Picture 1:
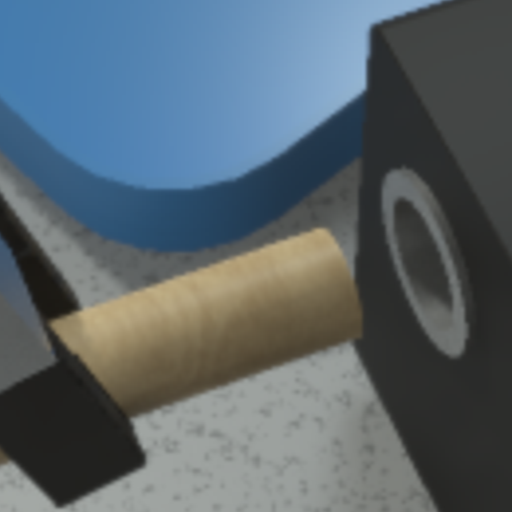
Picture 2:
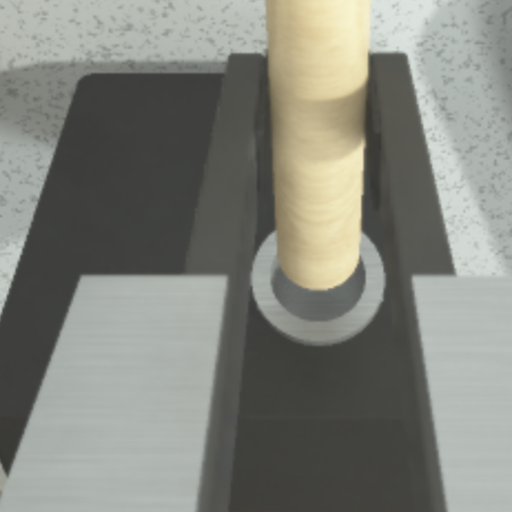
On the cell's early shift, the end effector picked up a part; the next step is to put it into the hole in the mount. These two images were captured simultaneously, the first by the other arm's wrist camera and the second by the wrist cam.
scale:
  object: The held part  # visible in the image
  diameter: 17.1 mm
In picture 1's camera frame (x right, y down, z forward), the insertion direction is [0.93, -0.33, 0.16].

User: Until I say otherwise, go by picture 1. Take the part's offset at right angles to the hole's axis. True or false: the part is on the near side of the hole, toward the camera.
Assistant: True
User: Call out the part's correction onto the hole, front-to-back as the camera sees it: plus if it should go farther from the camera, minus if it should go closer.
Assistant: +2.6 mm
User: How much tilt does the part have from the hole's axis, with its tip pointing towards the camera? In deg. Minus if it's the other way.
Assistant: 0
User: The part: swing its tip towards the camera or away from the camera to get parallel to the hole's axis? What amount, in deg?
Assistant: 0°
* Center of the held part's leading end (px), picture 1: [339, 283]
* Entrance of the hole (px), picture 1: [422, 264]
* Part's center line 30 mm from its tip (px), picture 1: [147, 350]
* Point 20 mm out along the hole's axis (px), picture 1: [298, 308]
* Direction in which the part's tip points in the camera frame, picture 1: [0.93, -0.33, 0.16]
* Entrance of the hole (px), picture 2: [317, 274]
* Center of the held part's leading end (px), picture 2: [318, 250]
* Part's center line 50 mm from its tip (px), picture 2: [317, 77]
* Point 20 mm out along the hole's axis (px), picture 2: [317, 218]
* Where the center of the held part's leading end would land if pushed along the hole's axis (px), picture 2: [318, 287]
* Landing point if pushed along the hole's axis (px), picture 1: [423, 253]
